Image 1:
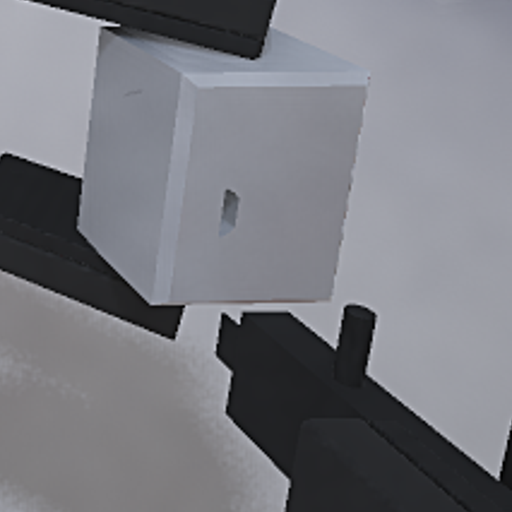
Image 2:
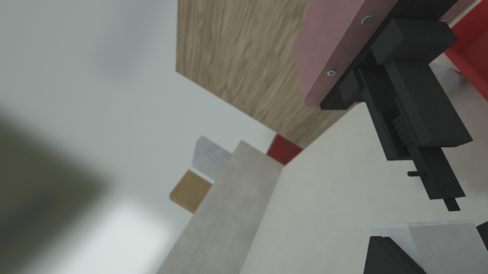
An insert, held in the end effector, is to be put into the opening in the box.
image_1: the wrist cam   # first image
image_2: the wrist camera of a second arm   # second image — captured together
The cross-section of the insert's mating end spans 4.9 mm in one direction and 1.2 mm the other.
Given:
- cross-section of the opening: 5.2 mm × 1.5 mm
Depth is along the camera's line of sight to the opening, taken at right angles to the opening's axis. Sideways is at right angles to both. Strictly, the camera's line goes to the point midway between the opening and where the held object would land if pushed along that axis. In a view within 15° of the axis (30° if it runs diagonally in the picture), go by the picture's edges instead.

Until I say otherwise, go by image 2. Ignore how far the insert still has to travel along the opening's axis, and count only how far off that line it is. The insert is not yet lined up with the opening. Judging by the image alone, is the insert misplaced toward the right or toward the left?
Toward the right
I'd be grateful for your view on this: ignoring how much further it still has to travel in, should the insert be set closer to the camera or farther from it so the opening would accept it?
closer
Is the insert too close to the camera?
No.
